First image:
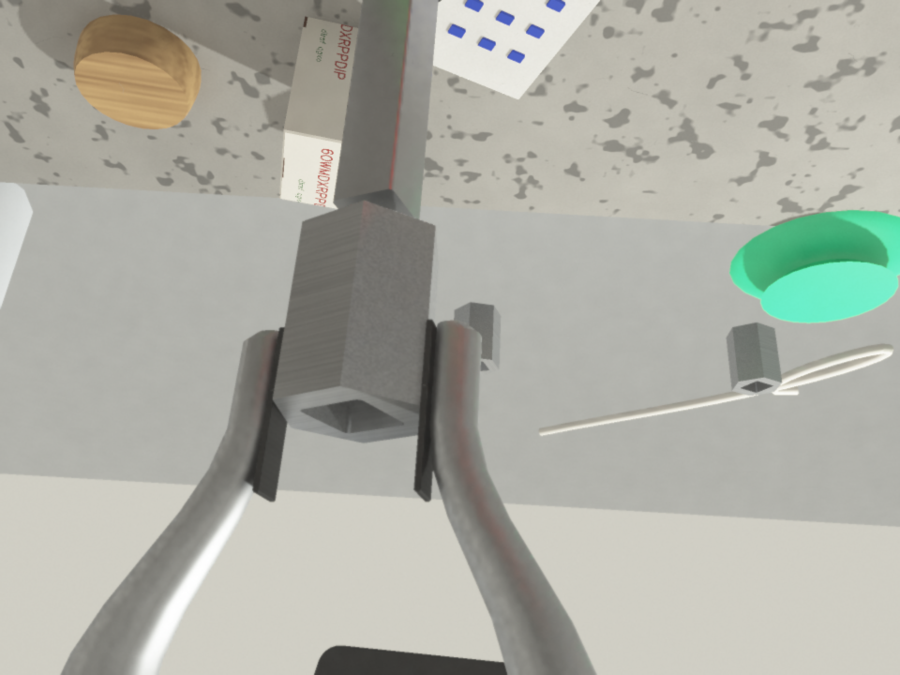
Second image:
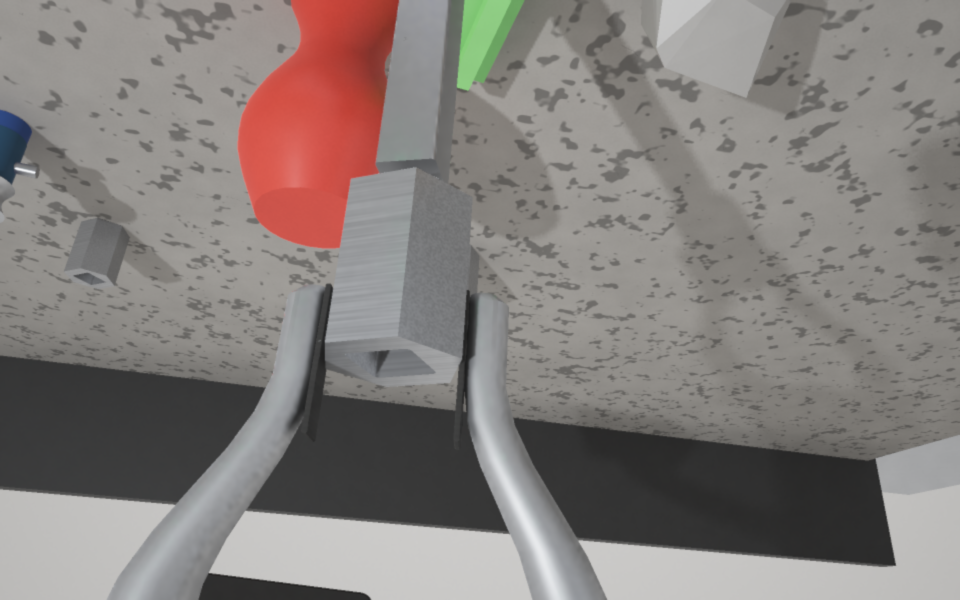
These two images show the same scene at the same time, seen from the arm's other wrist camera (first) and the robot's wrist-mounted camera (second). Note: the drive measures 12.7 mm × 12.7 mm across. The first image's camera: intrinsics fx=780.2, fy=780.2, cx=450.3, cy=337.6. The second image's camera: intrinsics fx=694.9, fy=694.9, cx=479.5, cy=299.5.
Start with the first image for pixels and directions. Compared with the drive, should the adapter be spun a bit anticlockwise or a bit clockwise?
clockwise
